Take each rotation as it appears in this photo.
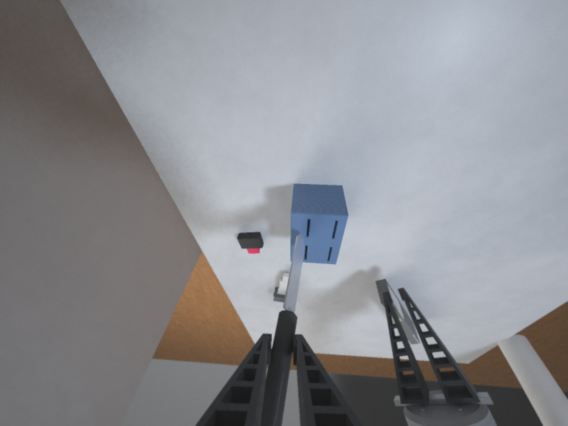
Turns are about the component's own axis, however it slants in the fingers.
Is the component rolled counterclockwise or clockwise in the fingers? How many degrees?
counterclockwise, 20°
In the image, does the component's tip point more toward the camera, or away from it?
away
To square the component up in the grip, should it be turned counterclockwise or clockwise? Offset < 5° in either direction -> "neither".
clockwise
